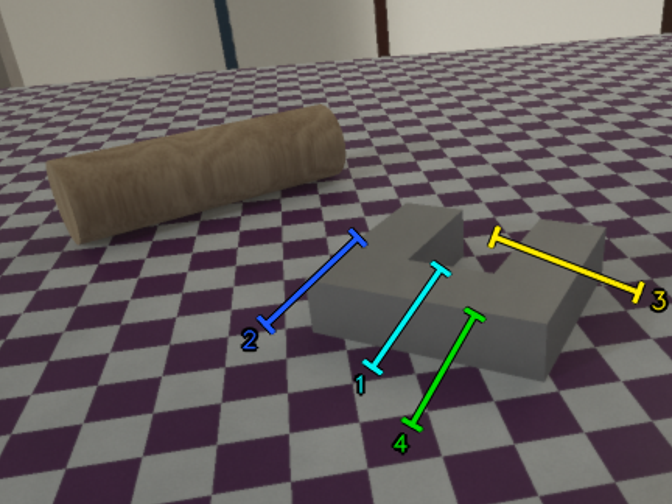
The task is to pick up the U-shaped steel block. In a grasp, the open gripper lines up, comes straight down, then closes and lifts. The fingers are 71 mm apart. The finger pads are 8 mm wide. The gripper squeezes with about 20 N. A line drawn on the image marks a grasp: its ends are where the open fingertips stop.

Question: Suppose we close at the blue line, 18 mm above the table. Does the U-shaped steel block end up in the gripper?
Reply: No
